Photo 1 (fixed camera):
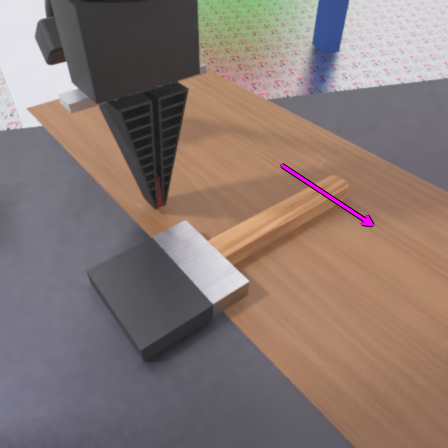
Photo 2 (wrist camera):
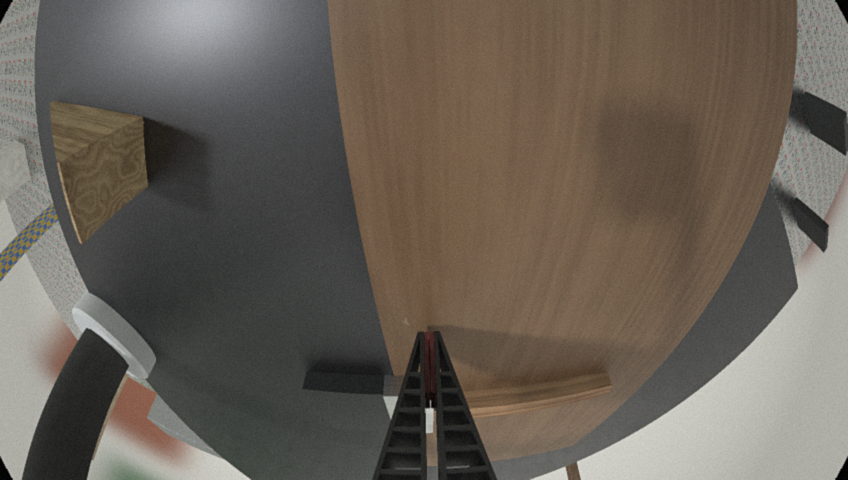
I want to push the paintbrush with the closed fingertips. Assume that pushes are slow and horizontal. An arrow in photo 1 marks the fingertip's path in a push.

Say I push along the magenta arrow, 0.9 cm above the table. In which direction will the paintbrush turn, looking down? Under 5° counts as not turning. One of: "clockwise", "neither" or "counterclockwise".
clockwise
